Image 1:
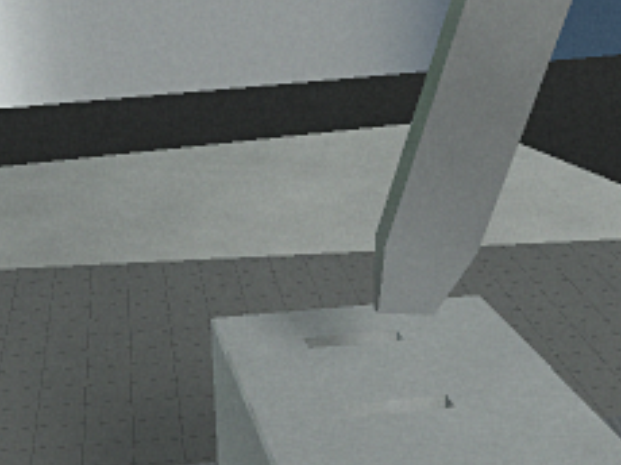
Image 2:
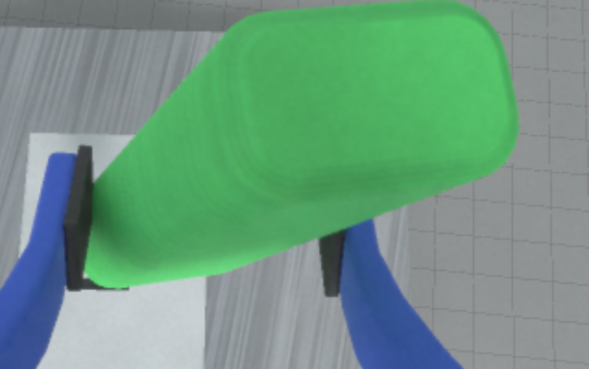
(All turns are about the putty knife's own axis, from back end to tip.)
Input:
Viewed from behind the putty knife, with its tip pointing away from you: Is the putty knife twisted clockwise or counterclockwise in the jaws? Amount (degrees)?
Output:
counterclockwise, 11°

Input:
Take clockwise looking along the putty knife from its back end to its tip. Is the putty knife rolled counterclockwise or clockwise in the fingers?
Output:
counterclockwise

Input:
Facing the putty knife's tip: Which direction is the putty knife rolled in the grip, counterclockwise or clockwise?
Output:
clockwise

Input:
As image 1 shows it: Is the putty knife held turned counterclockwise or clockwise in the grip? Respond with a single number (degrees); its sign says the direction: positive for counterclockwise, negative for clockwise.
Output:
11
